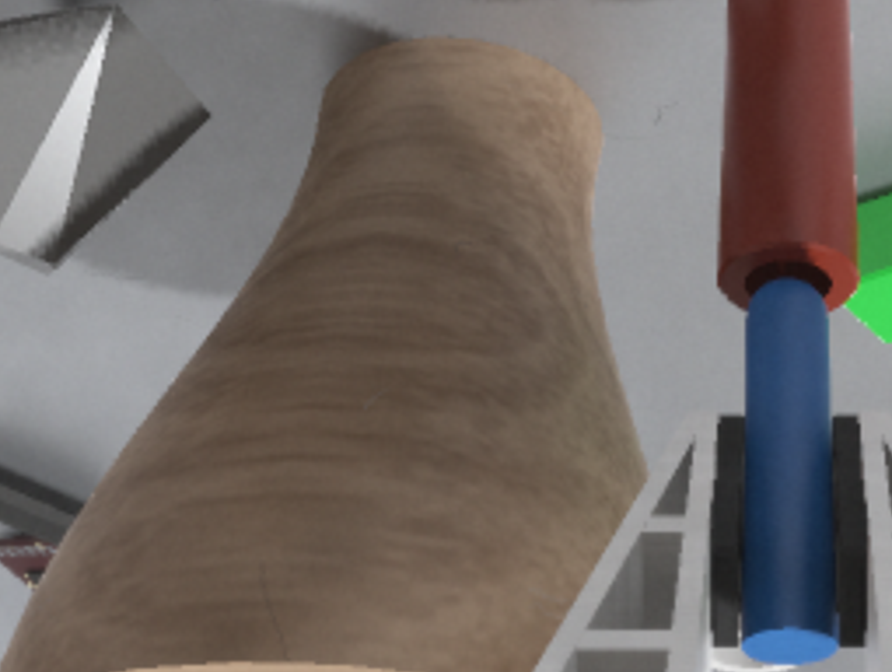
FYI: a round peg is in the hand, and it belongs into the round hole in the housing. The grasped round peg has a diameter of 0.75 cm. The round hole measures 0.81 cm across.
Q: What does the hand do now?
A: It's lined up and straight, so guide it straight in.
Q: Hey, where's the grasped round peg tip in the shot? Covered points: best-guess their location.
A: [786, 284]
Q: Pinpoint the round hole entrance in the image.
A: [788, 284]
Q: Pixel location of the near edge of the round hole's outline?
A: [788, 260]
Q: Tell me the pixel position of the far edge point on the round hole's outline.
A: [788, 307]
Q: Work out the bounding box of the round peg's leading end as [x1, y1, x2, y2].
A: [768, 274, 805, 294]
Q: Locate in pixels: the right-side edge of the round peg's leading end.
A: [805, 284]
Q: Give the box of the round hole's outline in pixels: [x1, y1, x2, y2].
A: [744, 260, 832, 307]
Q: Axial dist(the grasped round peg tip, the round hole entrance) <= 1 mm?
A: Yes
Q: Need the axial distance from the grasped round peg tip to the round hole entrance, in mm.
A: 0.2 mm
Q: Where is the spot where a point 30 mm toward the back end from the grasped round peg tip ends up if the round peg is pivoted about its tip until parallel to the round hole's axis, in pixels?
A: [786, 620]
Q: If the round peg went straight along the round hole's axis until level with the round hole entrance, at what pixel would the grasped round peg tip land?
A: [786, 283]
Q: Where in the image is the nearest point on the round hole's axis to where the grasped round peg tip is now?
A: [788, 285]
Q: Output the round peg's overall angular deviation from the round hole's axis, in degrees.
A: 0 degrees
